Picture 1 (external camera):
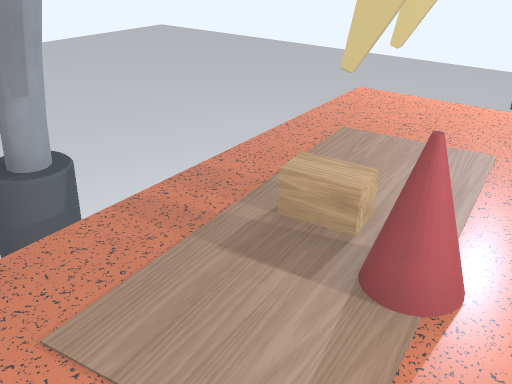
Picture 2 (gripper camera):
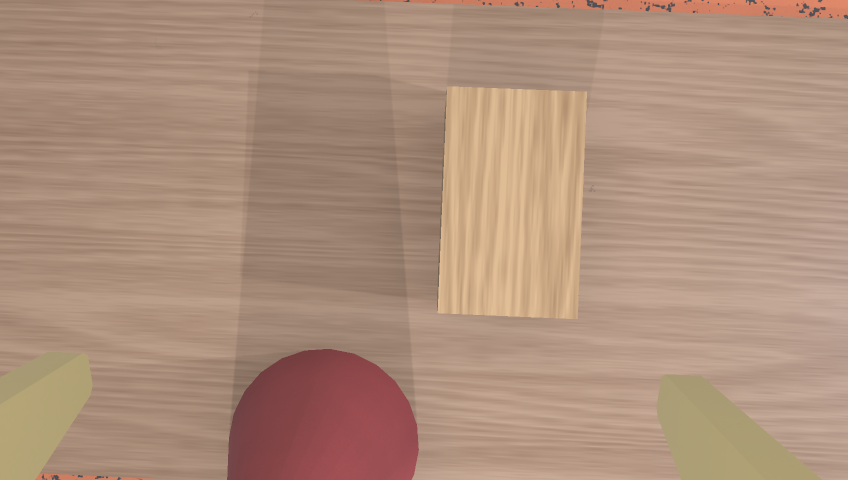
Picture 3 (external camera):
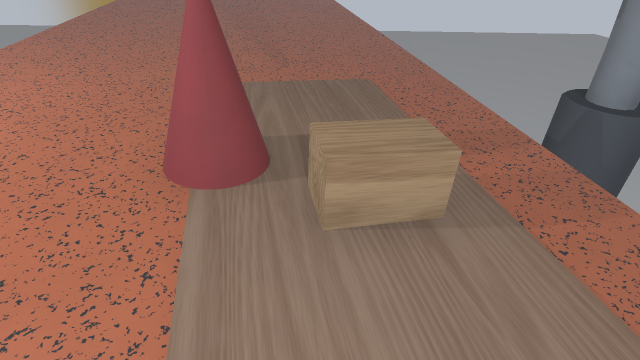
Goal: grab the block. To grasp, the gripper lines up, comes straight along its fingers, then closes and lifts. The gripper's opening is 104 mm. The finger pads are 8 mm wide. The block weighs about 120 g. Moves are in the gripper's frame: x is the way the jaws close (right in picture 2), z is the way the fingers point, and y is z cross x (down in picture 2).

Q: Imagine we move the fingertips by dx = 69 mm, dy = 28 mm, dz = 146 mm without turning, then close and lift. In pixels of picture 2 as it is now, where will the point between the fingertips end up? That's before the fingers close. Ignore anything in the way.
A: [577, 252]

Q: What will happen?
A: A finger hits the block on the way in.
